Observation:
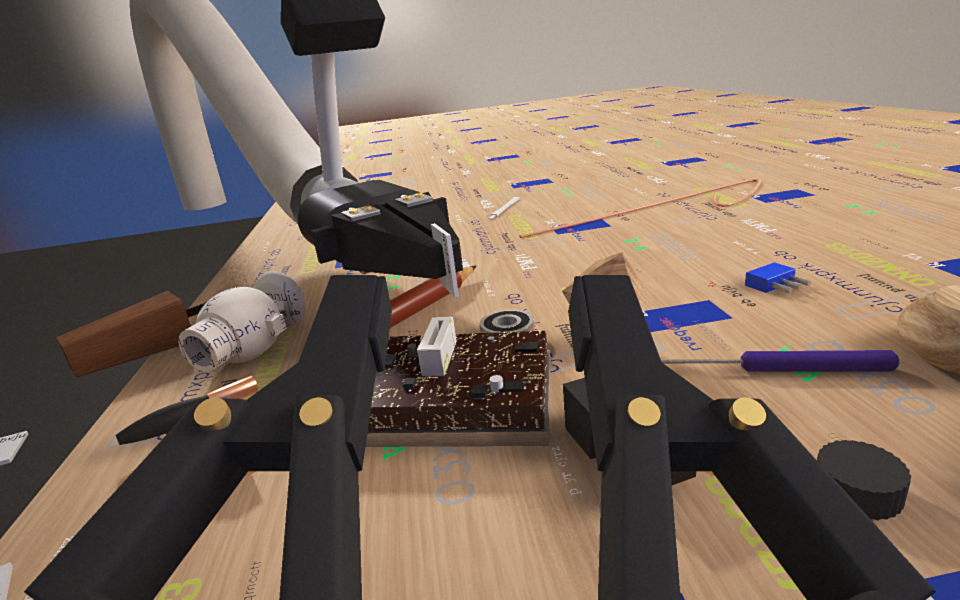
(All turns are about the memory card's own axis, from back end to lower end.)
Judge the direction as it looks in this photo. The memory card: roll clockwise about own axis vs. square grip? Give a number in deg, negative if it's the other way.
10.2

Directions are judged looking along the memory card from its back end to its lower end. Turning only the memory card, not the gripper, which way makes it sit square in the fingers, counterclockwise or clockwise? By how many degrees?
10.2° counterclockwise
